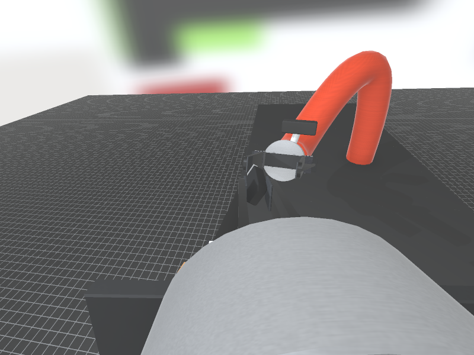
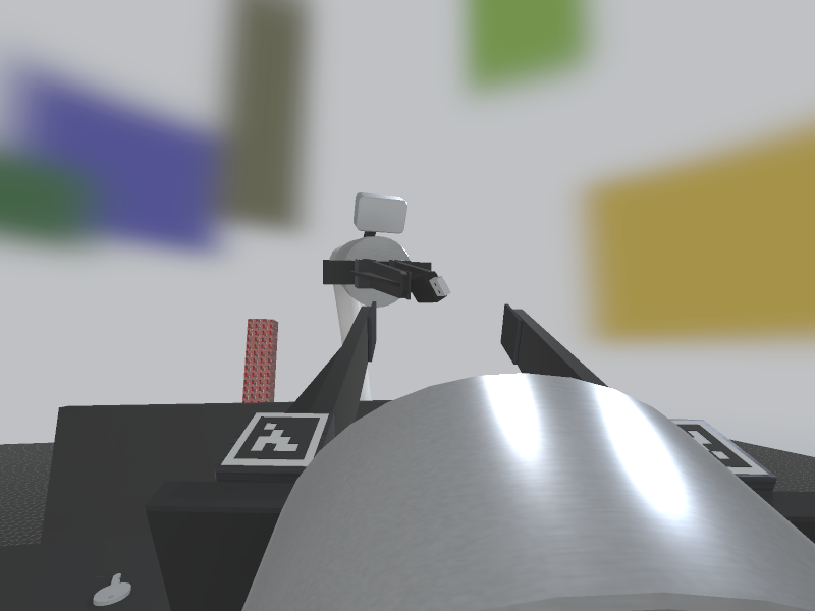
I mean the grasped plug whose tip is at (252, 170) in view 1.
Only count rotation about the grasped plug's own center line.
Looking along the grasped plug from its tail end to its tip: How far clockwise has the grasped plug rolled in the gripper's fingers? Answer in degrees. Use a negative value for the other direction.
30
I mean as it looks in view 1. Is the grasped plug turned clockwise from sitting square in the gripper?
yes
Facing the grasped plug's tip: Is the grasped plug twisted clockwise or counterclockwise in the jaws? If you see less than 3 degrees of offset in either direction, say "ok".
counterclockwise
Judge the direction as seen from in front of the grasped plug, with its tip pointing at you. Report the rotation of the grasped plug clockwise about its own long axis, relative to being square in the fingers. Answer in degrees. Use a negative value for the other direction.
-30
